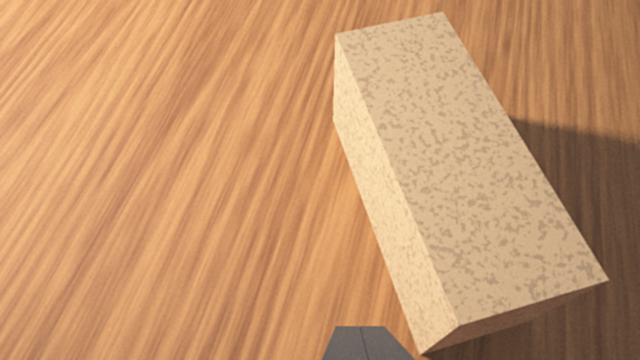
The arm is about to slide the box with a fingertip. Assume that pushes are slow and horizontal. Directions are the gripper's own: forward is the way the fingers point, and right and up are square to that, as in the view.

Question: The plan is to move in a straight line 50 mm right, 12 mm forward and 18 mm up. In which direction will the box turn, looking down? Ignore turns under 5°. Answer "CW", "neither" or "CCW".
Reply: CCW
